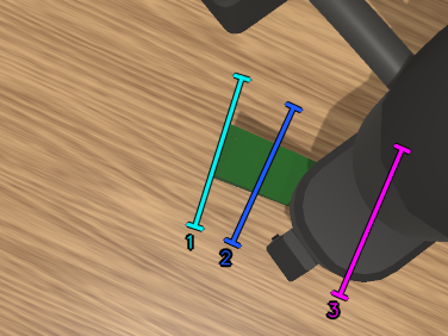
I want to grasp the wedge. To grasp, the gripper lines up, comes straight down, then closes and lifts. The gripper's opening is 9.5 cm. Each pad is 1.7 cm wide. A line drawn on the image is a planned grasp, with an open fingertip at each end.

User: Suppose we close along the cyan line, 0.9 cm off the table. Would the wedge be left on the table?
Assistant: No.
